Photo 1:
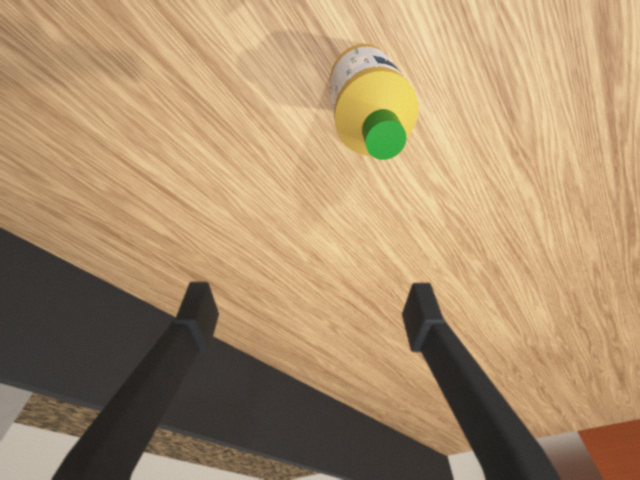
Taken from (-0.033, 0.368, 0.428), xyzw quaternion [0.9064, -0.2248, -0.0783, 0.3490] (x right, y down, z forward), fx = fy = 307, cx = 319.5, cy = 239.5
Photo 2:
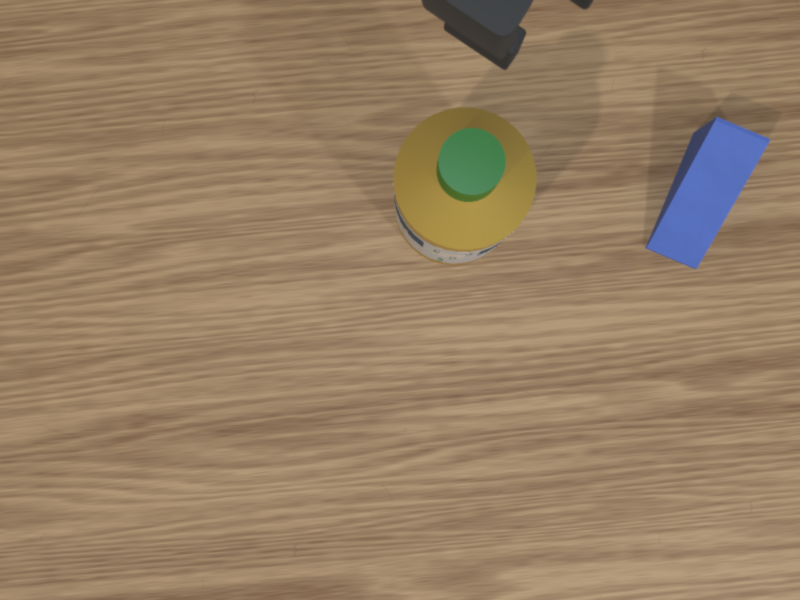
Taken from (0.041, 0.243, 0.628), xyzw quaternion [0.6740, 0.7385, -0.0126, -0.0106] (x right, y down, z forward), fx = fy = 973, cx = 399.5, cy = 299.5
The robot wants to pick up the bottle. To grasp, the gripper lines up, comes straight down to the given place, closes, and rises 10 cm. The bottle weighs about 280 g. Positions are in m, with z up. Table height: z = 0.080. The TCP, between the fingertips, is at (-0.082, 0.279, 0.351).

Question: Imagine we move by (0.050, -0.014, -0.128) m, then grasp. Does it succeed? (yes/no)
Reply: yes

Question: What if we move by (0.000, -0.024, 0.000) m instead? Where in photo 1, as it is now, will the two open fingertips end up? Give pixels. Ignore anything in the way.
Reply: (249, 326) and (421, 327)

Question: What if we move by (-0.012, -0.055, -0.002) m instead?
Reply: (266, 358) and (412, 357)

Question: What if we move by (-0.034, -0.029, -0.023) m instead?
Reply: (211, 310) and (352, 310)

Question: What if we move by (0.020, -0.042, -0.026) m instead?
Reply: (309, 291) and (454, 291)

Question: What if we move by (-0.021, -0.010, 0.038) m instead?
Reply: (160, 417) and (380, 415)

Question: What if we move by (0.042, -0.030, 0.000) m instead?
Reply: (340, 307) and (521, 307)

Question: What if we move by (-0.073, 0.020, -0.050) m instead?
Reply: (109, 244) and (250, 245)

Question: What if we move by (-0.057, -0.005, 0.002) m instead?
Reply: (125, 344) and (292, 343)
